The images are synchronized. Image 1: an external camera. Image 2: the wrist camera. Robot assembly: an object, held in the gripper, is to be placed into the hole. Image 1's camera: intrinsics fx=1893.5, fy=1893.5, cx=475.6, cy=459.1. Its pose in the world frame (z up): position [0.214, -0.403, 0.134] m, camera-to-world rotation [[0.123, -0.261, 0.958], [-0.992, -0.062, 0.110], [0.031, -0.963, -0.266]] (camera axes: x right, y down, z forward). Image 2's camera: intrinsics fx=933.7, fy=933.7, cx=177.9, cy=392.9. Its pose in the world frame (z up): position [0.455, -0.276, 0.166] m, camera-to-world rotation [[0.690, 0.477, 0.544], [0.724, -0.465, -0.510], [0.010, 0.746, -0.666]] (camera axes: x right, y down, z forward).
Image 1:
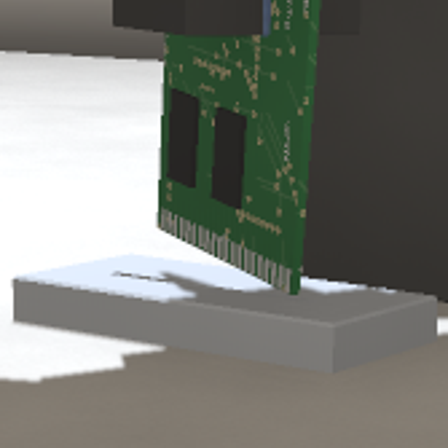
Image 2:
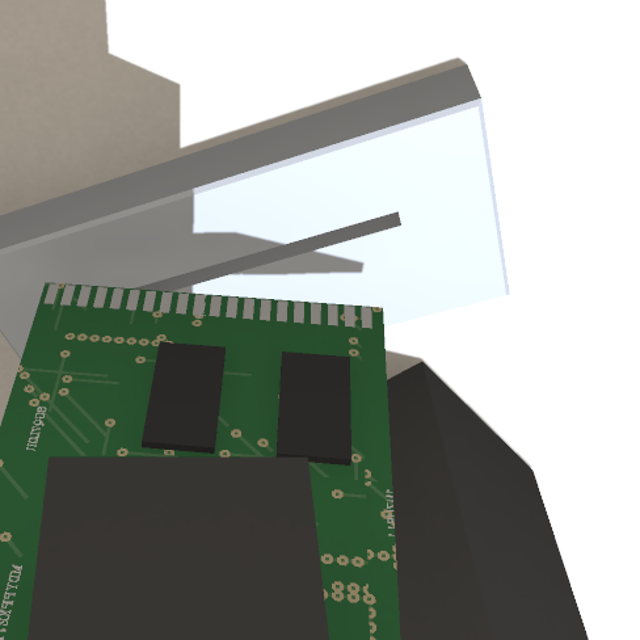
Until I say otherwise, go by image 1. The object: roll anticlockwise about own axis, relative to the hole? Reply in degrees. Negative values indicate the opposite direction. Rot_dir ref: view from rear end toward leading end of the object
-20

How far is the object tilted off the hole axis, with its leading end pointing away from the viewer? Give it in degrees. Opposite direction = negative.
+6

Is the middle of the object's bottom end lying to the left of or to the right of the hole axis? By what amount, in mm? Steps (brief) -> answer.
Leading end at [225, 260], hole at [211, 287]
Gap along the axis ≈ 4.8 mm
Pushed straight in, it lands at [225, 289]
Its miss has a component of 14.1 px to the right
Scale that way ≈ 6.13 px/mm
Offset = 14.1 / 6.13 = 2.3 mm
=> right, 2.3 mm
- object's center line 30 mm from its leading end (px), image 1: [235, 76]
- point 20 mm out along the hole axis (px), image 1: [210, 165]
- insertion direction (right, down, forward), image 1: [-0.03, 0.96, 0.27]
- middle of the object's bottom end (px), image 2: [211, 298]
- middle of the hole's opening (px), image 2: [233, 266]
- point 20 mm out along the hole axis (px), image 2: [242, 384]
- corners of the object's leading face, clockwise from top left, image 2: [47, 281], [381, 306], [379, 316], [48, 291]
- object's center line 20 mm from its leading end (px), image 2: [195, 422]
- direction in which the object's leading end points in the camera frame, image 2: [0.11, -0.74, 0.67]
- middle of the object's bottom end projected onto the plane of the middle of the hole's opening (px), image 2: [210, 272]

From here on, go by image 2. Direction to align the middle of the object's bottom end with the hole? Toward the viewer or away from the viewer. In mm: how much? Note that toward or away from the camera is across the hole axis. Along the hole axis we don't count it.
toward, 0.7 mm
